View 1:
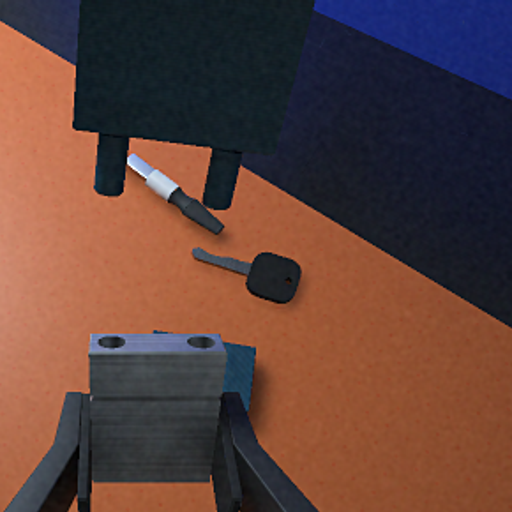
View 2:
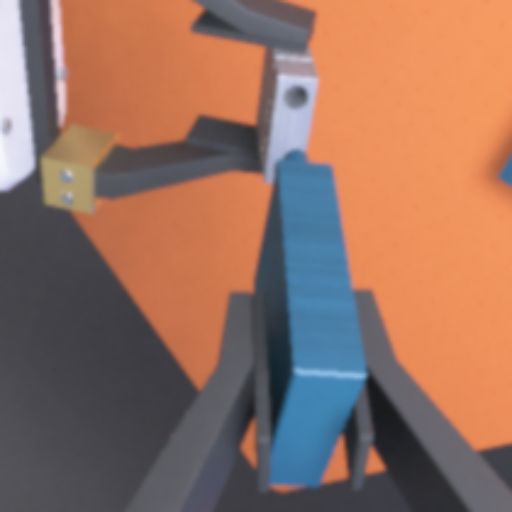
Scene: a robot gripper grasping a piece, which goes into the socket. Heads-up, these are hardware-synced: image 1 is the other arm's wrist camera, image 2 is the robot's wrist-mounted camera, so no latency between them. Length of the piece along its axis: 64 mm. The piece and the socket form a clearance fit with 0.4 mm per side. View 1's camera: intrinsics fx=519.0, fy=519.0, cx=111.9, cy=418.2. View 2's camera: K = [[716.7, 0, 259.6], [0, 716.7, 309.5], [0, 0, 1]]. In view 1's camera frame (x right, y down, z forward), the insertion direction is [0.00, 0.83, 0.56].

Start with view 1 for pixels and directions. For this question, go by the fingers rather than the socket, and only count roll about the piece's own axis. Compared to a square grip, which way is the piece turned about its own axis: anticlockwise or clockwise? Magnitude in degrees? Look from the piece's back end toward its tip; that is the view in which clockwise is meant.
clockwise, 8°
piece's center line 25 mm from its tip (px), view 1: (188,37)

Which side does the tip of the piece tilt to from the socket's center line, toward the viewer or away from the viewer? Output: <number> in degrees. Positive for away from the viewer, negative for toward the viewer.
0
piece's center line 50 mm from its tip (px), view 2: (302,370)
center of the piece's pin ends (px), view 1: (162,200)
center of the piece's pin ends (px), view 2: (287,195)
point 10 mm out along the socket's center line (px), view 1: (158,300)
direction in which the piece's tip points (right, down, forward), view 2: [-0.03, -0.74, 0.67]

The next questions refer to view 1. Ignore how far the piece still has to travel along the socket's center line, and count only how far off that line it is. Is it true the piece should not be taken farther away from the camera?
No

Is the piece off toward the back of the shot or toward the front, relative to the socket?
Toward the front
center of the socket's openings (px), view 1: (156,342)
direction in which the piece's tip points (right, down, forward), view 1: [-0.11, 0.81, 0.57]
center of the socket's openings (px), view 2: (290,134)
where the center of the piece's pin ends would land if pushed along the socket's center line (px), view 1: (154,349)

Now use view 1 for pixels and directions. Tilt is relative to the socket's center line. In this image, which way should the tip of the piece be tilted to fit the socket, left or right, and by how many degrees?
Right, 7 degrees

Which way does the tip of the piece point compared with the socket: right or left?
Left
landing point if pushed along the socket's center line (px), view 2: (276,130)

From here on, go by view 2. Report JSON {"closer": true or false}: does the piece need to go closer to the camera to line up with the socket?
{"closer": false}

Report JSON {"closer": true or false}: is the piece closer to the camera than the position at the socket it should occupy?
{"closer": true}

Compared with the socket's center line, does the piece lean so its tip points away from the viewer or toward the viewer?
toward
